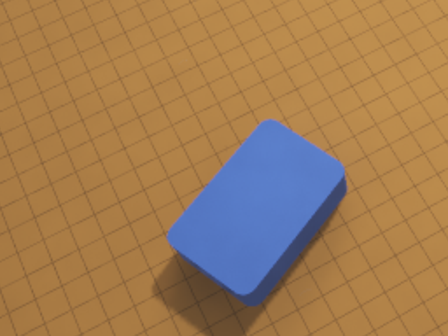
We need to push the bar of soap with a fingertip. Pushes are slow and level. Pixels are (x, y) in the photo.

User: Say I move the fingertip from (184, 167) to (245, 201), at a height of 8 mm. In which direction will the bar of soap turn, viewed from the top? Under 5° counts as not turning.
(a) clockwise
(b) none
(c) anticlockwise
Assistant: b
